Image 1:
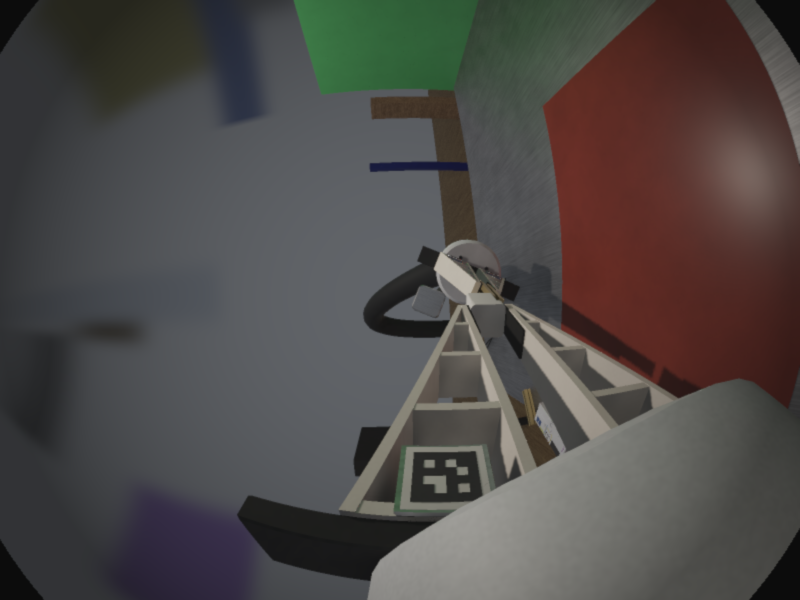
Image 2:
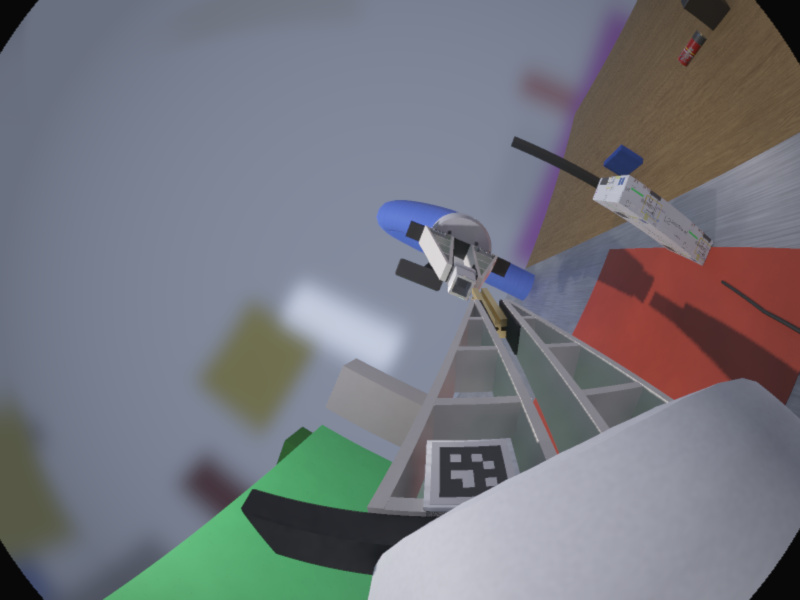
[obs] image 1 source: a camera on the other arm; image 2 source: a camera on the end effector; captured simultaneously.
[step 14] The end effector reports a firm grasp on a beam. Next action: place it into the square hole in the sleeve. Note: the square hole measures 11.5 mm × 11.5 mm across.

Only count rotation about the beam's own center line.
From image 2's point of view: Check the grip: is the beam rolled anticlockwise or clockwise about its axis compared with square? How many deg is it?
0.0 deg
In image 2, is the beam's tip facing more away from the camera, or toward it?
away
